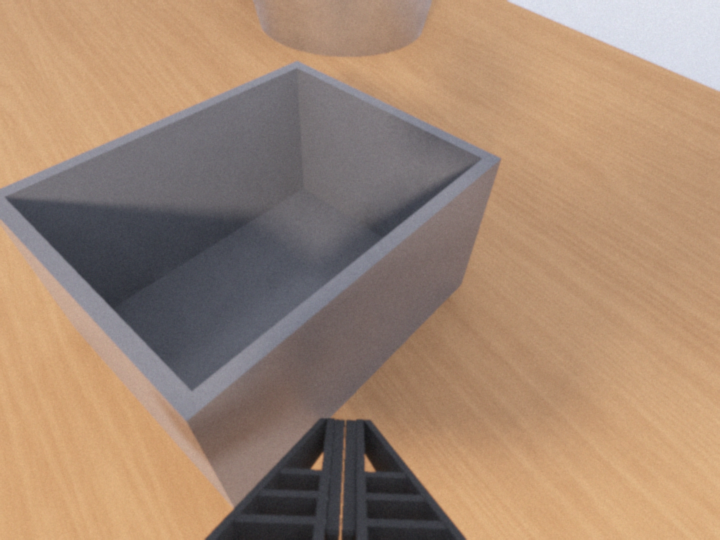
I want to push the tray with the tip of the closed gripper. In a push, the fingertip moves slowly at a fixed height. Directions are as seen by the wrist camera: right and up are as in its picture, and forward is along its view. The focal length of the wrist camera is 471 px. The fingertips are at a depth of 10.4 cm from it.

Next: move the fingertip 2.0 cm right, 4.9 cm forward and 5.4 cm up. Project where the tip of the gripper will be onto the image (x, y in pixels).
[410, 215]

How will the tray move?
It slides, and turns counterclockwise by about 15° (seen from above).
